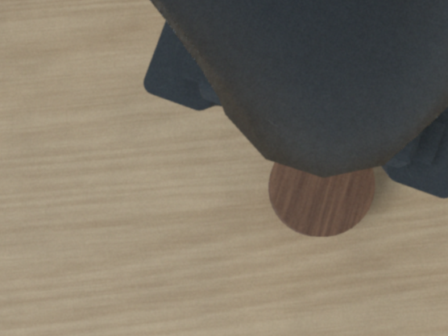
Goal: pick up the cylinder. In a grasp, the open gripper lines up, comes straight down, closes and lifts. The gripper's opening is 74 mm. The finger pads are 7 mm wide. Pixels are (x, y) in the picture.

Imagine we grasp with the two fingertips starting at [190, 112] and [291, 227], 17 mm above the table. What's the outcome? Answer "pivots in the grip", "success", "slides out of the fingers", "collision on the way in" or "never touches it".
collision on the way in
